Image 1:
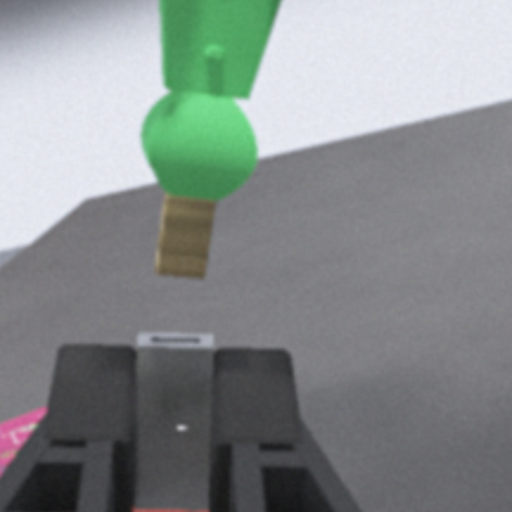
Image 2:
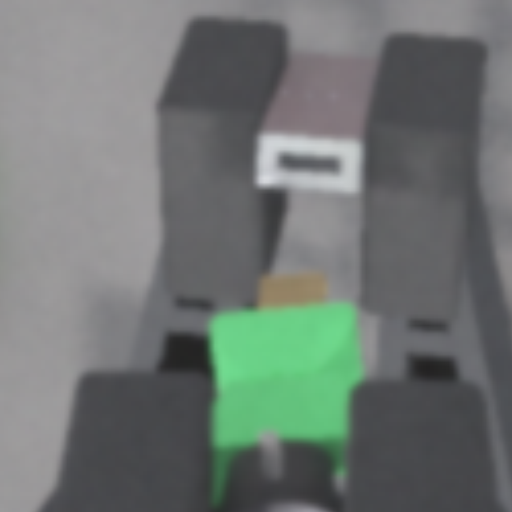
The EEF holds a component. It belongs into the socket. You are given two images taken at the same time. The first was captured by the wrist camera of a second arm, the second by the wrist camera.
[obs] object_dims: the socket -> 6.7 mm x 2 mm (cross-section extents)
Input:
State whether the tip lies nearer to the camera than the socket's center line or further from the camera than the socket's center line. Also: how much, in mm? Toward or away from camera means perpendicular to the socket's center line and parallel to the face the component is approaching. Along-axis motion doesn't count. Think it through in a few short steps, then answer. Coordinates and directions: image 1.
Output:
Image 1: tip at [179, 275], socket at [175, 340]
Image 2: tip at [294, 280], socket at [308, 163]
Let g be the gap along the axis, d the offset away from image 1's camera, and s the offset to the right in image 1
s ≈ 0.3 mm
In image 1 it looks 8.1 mm out along the axis: 0.94 g + 0.33 d = 8.1
In image 2 it looks 11.1 mm out along the axis: 0.41 g - 0.88 d - 0.25 s = 11.1
Solving: g = 11.2 mm, d = -7.5 mm
=> 7.5 mm nearer
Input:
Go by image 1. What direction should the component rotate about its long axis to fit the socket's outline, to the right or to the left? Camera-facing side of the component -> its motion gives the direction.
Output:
left
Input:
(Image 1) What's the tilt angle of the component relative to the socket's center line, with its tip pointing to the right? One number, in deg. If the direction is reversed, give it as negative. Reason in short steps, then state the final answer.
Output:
Tip at [179, 275]
30 mm back along its center line: [214, 30]
If it were straight, that would be at [185, 27]
The difference has a component of 28.7 px to the right
At about 8.6 px/mm, that's 28.7 / 8.6 = 3.3 mm
Its tail end leans asin(3.3 / 30) = 6° that way, so its tip points to the left
=> -6
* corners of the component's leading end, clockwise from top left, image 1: [153, 271], [203, 275], [205, 279], [155, 275]
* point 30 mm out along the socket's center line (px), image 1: [180, 114]
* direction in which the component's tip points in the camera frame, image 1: [-0.15, 0.93, 0.34]
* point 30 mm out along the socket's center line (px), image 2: [262, 296]
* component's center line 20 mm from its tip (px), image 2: [287, 380]
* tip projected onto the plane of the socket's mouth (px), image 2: [309, 232]
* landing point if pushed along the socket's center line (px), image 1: [177, 359]
